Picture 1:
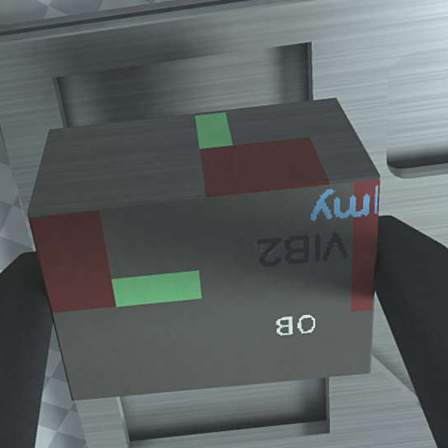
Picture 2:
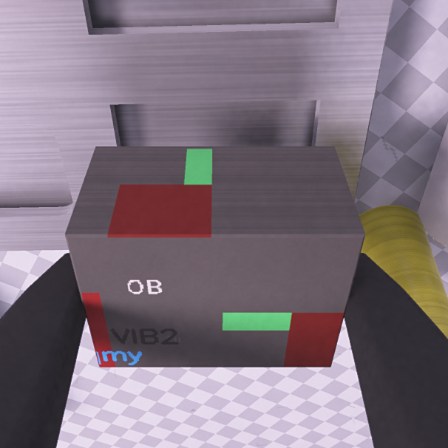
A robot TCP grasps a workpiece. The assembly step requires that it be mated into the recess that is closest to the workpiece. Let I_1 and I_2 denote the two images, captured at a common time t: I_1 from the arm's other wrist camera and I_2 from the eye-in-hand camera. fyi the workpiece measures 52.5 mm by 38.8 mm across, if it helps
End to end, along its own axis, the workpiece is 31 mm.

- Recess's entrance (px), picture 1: x=191, y=147
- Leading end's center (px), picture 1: x=200, y=204
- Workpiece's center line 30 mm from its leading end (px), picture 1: x=211, y=295
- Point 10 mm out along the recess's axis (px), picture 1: x=194, y=168
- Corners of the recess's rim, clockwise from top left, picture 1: x=52, y=77, x=311, y=41, x=316, y=209, x=88, y=238
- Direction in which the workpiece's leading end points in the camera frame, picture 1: [-0.01, -0.53, 0.85]
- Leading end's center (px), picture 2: x=215, y=215
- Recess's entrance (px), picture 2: x=216, y=170
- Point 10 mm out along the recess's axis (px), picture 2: x=216, y=190
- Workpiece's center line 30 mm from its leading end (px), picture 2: x=215, y=305
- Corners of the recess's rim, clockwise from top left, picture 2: x=109, y=104, x=320, y=99, x=305, y=225, x=130, y=228
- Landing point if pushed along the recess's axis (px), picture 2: x=215, y=166
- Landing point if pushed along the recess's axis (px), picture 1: x=193, y=152
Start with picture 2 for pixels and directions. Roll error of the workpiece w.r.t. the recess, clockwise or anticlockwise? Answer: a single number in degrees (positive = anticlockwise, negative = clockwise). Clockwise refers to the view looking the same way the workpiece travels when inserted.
-1
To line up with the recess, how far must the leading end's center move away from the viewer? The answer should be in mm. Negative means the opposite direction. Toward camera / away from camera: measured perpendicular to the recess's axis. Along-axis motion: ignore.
1.3
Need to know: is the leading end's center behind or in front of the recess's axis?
In front
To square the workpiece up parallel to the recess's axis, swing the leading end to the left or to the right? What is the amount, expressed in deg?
0°
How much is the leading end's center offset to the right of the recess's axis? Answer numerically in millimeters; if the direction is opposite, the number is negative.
-0.4
